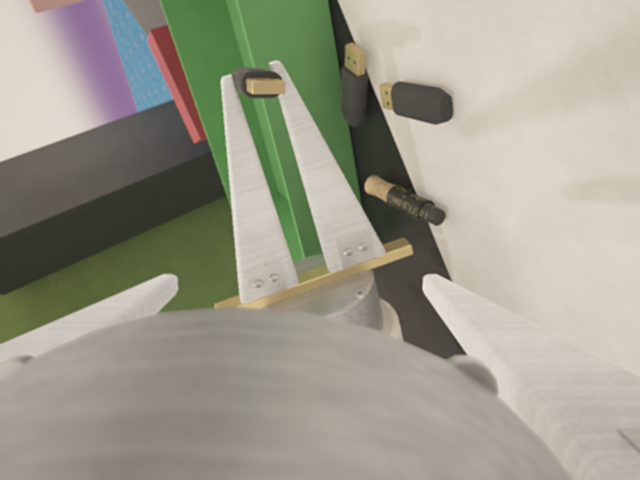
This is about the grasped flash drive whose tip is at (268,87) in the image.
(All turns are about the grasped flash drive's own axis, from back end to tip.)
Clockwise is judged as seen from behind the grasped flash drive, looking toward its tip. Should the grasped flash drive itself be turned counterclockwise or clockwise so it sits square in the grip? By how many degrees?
clockwise, 17°
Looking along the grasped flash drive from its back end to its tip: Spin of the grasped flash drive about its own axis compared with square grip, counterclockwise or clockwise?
counterclockwise
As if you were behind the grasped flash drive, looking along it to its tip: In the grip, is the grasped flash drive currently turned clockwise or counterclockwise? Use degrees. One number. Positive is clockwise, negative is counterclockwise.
-17
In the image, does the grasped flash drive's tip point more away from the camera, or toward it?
toward
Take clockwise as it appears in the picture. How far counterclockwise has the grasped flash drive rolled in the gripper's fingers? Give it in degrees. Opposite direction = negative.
-17
